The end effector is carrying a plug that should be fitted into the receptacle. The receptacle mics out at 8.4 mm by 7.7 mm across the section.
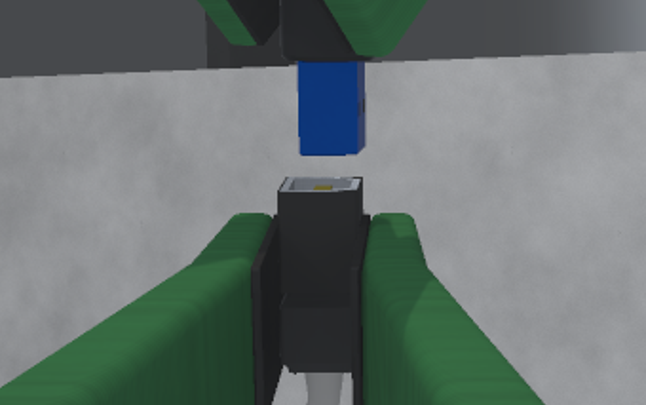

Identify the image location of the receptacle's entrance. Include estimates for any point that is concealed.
(321, 184)
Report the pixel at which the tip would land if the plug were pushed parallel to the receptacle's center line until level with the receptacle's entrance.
(334, 183)
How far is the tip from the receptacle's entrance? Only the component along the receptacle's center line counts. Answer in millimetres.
4.2 mm
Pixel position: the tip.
(334, 151)
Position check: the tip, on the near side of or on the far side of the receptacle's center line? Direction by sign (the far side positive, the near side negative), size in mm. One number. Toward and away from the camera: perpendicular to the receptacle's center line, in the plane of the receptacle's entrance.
+0.3
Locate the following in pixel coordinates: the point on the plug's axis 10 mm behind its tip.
(332, 73)
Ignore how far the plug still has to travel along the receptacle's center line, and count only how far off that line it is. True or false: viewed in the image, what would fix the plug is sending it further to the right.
False
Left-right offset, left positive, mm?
-1.7 mm
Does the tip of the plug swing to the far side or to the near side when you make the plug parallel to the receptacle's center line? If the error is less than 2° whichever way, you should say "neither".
neither
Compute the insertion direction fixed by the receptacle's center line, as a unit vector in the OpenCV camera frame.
[-0.01, 0.98, 0.18]
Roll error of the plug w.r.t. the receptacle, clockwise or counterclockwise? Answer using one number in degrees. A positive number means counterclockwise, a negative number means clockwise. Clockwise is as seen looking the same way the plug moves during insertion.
-6.4
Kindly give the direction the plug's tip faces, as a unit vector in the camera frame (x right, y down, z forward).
[-0.01, 0.98, 0.18]
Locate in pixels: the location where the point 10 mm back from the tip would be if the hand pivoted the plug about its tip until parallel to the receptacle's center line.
(333, 73)
